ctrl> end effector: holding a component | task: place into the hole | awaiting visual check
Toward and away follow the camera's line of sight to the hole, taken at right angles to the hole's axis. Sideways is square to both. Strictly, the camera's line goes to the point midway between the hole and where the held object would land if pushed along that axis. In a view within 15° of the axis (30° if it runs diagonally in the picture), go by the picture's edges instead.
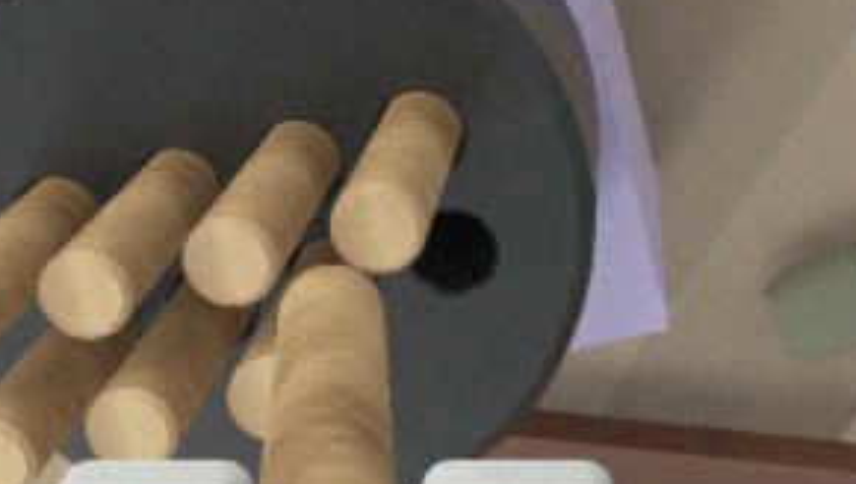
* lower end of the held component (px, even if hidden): (331, 310)
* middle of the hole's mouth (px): (451, 252)
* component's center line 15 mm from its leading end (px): (330, 383)
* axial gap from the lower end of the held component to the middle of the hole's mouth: 38 mm
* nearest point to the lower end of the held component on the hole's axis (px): (404, 412)
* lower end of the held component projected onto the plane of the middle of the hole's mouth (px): (395, 172)

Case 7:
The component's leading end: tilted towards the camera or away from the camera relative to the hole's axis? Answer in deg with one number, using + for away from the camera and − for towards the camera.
5

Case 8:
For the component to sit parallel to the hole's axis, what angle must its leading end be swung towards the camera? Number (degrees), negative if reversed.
5

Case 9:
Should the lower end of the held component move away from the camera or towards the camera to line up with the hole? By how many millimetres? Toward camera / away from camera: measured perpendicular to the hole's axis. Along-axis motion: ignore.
6 mm away

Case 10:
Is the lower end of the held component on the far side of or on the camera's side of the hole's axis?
camera's side

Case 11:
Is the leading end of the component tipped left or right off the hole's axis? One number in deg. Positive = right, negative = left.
-8

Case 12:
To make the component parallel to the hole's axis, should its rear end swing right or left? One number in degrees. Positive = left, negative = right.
8
